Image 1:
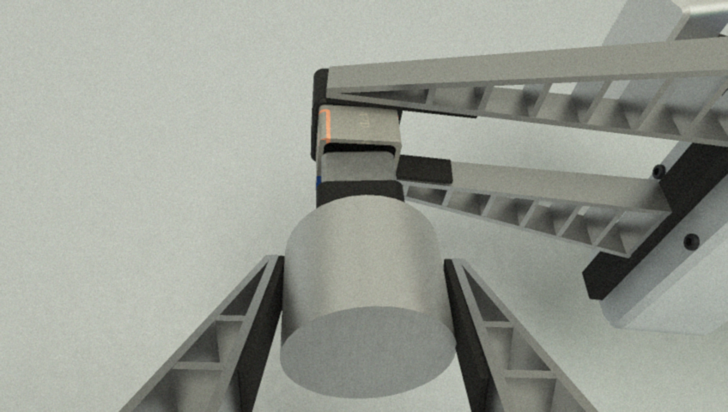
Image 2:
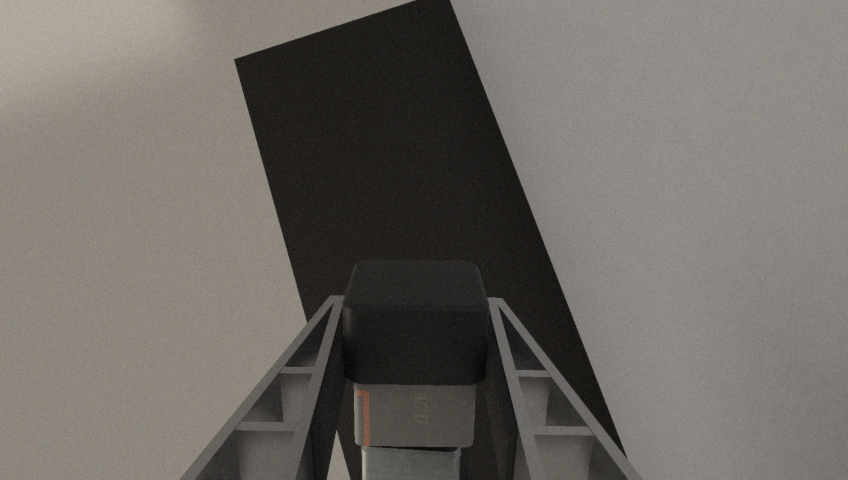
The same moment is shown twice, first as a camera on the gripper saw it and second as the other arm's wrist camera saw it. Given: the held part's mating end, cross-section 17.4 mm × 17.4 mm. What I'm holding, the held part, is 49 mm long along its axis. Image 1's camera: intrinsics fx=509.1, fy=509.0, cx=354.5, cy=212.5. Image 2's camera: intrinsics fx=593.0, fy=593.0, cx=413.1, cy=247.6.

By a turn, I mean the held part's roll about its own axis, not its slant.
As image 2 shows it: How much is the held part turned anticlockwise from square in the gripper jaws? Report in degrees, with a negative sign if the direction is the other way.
+2
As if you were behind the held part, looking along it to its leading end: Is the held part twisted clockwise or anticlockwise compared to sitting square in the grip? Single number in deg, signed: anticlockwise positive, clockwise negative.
-2
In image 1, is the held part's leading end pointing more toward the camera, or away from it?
away
